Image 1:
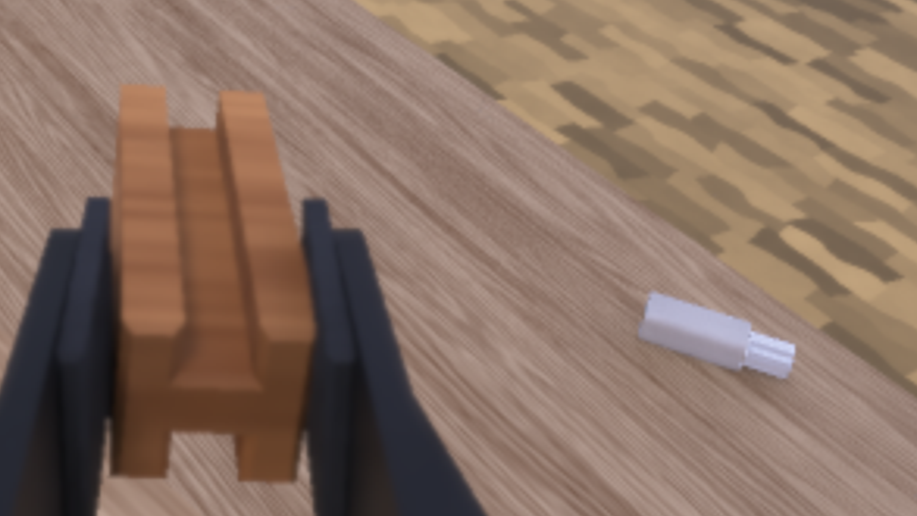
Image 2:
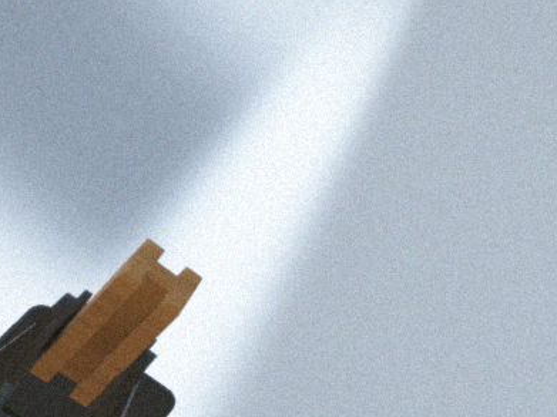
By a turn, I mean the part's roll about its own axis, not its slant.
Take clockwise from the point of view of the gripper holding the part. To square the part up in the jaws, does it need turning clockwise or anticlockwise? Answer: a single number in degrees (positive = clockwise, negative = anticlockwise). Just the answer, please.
-6
